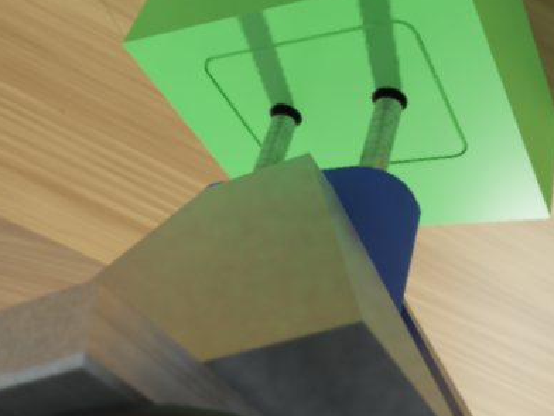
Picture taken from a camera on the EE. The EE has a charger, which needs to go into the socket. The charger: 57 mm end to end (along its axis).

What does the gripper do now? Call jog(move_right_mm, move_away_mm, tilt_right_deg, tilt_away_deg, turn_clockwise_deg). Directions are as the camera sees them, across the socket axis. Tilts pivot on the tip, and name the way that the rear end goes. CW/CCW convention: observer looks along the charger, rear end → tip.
jog(-0.1, 0.0, -1, 0, 0)

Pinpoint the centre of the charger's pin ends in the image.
(334, 113)

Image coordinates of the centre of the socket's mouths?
(335, 108)

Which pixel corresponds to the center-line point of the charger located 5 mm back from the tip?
(327, 137)

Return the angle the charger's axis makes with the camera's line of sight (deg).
49°

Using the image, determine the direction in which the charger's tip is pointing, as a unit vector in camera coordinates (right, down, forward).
[0.24, -0.82, 0.52]

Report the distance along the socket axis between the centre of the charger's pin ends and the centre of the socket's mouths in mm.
1 mm

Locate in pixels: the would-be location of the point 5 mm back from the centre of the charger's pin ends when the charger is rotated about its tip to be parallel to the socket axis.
(327, 137)

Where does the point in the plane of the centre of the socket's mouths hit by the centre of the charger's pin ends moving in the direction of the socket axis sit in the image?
(336, 108)
